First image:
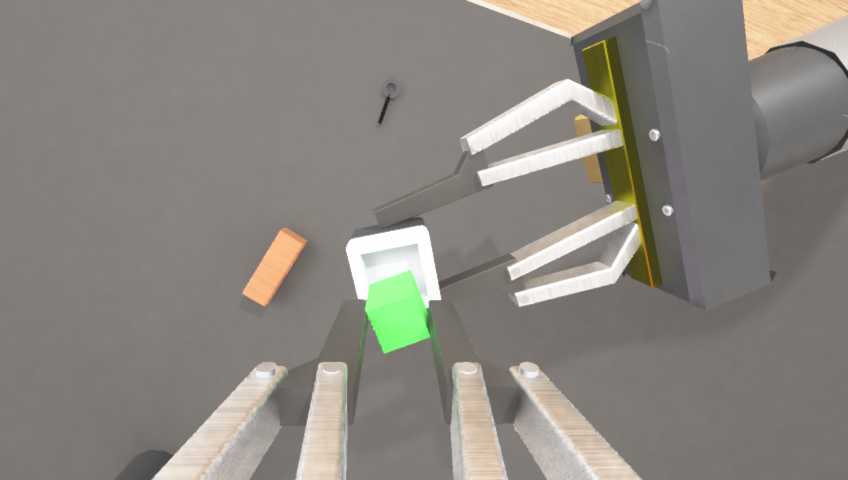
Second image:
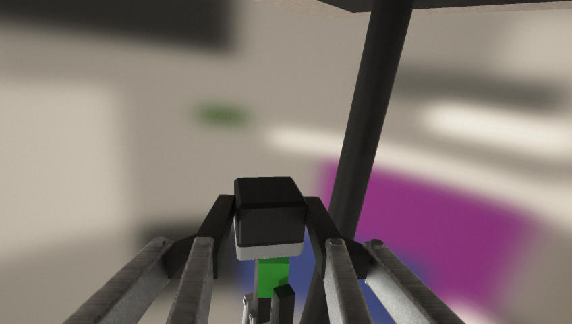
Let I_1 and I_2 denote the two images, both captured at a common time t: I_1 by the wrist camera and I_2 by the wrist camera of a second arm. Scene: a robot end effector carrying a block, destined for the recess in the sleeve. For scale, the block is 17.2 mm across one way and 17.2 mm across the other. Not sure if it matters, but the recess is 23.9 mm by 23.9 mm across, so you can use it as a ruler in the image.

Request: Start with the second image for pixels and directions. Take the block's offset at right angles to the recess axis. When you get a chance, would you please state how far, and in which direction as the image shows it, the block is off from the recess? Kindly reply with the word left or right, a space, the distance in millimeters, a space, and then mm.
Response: right 4.8 mm

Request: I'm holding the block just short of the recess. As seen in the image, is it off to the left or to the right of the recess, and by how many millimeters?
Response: To the right, 4.8 mm

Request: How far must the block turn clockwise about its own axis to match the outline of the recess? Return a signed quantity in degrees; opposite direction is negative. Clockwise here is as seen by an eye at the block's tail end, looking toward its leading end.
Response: 9

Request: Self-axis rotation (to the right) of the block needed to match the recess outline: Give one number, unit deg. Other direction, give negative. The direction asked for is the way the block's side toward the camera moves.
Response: 9

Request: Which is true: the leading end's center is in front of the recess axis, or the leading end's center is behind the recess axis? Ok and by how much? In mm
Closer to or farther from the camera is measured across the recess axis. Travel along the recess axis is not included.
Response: Behind, 0.7 mm

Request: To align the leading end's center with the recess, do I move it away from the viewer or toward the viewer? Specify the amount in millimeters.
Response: Toward, 0.7 mm

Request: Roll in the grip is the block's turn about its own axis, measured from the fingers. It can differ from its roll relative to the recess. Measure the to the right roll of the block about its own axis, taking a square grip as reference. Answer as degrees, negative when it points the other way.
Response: -22

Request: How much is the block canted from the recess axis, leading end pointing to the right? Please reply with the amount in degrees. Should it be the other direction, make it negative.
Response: -1

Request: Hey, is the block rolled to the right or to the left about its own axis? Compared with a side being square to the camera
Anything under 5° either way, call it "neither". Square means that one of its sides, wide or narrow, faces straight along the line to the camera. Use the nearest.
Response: neither

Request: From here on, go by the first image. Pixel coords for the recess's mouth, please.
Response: (394, 275)

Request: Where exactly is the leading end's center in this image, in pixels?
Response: (398, 295)

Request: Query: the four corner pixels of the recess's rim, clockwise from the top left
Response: (360, 254), (417, 242), (428, 296), (372, 307)

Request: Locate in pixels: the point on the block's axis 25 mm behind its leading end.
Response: (398, 323)

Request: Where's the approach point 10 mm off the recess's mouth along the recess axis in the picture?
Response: (394, 284)

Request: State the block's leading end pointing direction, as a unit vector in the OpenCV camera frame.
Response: [-0.07, -0.28, 0.96]

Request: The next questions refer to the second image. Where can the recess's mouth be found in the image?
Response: (266, 238)

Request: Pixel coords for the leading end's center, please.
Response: (273, 253)

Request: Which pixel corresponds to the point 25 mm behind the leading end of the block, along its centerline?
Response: (272, 286)

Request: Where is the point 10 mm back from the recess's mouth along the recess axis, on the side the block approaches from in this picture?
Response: (265, 252)

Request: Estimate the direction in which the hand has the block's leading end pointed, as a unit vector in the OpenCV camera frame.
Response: [0.06, -0.92, -0.39]

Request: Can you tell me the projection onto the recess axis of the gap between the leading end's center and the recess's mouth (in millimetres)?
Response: 10.4 mm

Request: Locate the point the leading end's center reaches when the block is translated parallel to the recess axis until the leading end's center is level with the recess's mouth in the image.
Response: (274, 238)

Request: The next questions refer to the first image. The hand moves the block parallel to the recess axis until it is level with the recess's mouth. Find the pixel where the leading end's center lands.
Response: (397, 286)

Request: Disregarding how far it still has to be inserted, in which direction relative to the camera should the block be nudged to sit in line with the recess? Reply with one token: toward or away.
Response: toward
